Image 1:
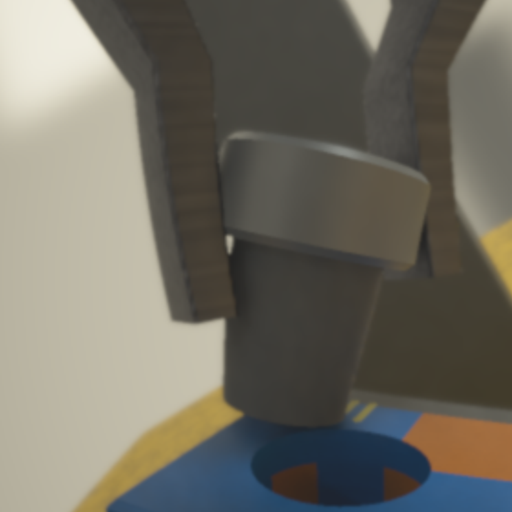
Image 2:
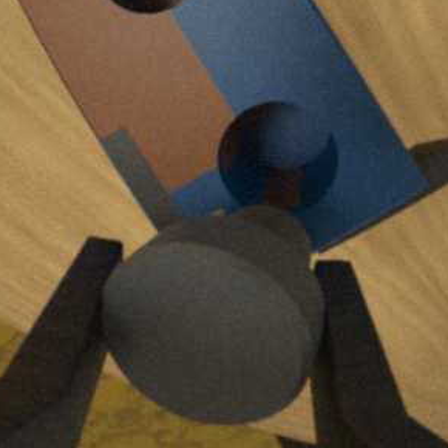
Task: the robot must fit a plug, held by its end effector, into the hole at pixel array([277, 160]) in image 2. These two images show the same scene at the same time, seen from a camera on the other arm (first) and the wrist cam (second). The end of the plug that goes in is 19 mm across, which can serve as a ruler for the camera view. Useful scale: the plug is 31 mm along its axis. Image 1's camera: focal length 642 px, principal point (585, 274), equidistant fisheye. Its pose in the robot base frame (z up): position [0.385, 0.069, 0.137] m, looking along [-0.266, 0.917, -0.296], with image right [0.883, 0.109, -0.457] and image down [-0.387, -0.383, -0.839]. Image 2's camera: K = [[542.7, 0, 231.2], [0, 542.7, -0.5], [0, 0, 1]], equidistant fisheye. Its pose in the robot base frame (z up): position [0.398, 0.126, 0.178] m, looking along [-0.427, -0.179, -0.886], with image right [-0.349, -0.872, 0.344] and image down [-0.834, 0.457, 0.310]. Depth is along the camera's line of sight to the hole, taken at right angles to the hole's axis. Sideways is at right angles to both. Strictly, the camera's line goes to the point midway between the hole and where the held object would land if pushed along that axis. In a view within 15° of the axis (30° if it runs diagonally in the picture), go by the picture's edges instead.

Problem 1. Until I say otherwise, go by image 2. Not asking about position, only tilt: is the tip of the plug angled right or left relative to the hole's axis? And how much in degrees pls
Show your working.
Tip at (264, 248)
30 mm back along its center line: (199, 342)
If it were straight, that would be at (242, 349)
The difference has a component of 44.1 px left
At about 8.68 px/mm, that's 44.1 / 8.68 = 5.1 mm
Its rear end leans asin(5.1 / 30) = 10° that way, so its tip points right
Answer: Right, 10 degrees
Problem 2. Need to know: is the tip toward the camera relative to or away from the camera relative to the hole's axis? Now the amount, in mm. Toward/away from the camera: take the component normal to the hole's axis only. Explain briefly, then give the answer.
Image 2: tip at (264, 248), hole at (277, 160)
Image 1: tip at (283, 405), hole at (340, 463)
Let g be the gap along the axis, d the offset away from image 2's camera, and s the offset to the right in image 2
s ≈ 0.8 mm
In image 2 it looks 15.1 mm out along the axis: 0.26 g + 0.96 d - 0.02 s = 15.1
In image 1 it looks 7.0 mm out along the axis: 0.91 g + 0.38 d - 0.18 s = 7.0
Solving: g = 1.4 mm, d = 15.4 mm
Answer: Away, 15.4 mm
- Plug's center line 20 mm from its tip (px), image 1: (309, 247)
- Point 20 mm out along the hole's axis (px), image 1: (342, 277)
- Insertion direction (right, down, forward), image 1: [-0.10, 0.99, 0.12]
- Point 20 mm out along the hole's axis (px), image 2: (268, 200)
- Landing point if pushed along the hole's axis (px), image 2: (265, 245)
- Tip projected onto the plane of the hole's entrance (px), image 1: (284, 417)
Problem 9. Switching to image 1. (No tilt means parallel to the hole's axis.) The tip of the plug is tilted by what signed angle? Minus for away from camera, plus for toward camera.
+5°
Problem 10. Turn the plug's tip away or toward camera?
away
